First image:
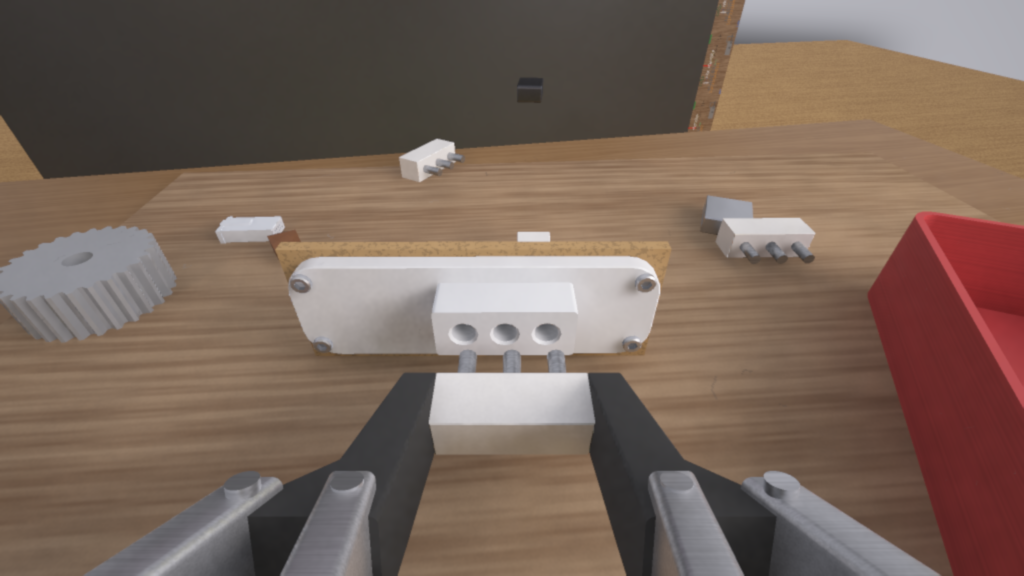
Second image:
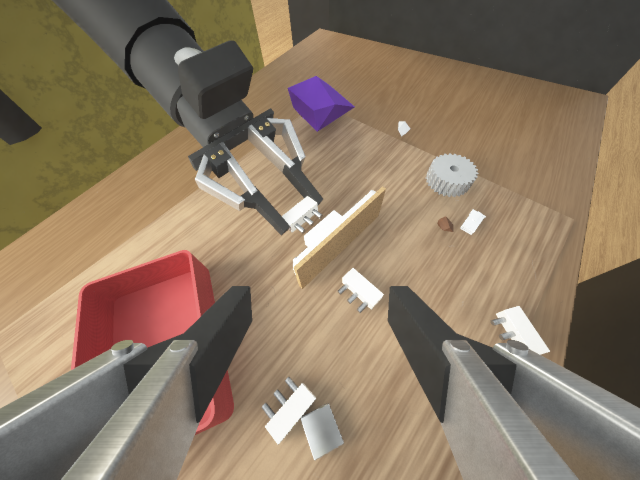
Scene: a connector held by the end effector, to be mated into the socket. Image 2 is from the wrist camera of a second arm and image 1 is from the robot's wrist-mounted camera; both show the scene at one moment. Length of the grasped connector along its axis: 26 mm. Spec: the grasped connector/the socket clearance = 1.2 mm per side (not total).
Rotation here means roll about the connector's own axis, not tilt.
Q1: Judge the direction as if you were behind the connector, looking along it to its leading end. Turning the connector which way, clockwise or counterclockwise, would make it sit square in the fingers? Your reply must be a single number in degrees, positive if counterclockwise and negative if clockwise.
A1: 0
